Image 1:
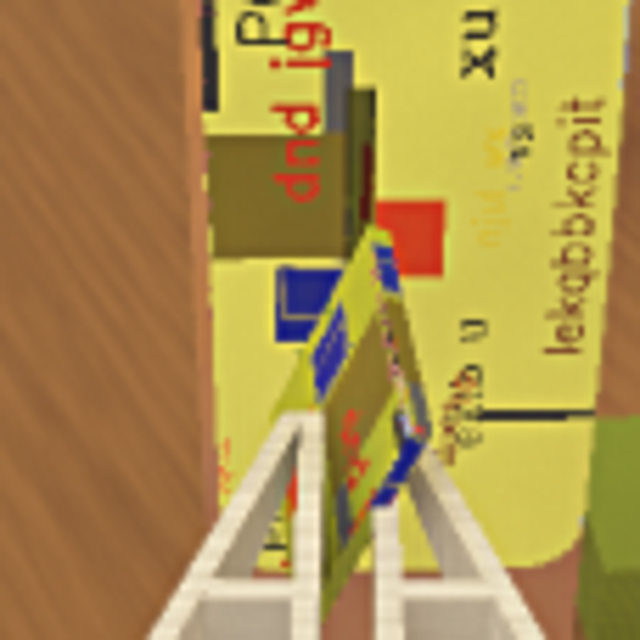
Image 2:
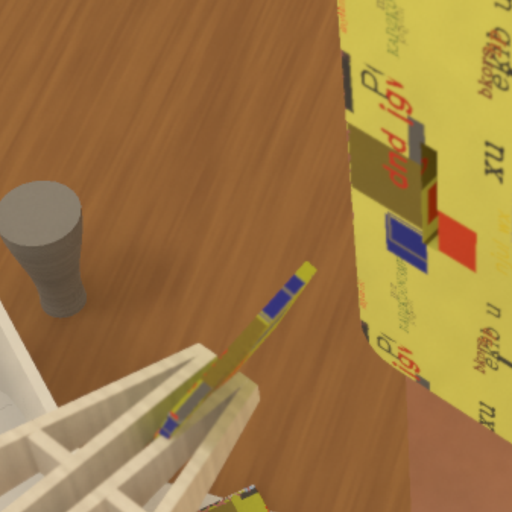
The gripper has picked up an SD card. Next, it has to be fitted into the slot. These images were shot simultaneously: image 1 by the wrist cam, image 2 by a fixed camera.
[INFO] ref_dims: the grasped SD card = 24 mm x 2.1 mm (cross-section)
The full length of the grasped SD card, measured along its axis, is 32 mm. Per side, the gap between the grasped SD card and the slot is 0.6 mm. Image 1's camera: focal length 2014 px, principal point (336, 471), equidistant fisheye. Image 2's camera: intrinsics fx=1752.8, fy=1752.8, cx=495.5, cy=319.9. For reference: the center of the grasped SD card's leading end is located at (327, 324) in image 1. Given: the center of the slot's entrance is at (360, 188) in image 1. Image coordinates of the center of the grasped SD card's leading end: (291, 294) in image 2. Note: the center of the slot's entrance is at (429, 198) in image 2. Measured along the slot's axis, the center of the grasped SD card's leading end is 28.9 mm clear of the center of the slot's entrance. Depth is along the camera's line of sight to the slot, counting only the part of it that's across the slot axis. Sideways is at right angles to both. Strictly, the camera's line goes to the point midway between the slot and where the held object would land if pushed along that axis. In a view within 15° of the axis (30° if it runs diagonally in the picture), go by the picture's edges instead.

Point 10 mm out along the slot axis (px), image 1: (363, 235)
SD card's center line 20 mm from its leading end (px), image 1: (348, 449)
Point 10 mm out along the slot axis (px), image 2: (390, 236)
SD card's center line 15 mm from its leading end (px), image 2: (231, 361)
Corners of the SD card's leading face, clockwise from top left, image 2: (306, 260), (317, 269), (277, 326), (266, 317)
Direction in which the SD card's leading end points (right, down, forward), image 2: [0.54, -0.68, 0.50]
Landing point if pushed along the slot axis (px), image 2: (409, 181)
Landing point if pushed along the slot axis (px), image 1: (322, 178)
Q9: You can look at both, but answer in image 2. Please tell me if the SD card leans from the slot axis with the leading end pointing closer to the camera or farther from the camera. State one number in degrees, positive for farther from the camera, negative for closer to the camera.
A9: 1.7
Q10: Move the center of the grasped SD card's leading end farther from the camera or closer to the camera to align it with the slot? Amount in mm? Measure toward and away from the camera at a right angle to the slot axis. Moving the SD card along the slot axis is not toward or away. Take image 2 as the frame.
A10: 0.8 mm closer
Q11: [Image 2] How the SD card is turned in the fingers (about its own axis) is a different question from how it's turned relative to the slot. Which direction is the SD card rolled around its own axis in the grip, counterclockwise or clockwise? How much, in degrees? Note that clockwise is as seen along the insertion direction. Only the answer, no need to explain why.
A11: 24.2° clockwise
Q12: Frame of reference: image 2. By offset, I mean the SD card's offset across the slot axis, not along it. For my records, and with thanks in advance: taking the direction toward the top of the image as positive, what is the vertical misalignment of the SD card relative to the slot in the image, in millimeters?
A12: +4.3 mm
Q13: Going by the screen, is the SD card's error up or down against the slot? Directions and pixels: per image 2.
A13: The error is up on the screen.
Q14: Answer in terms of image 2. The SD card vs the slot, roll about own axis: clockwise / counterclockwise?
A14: Clockwise
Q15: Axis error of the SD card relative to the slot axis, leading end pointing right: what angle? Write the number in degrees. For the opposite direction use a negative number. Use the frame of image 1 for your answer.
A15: -4.2
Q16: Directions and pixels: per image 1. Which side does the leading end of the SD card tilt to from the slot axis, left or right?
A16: Left
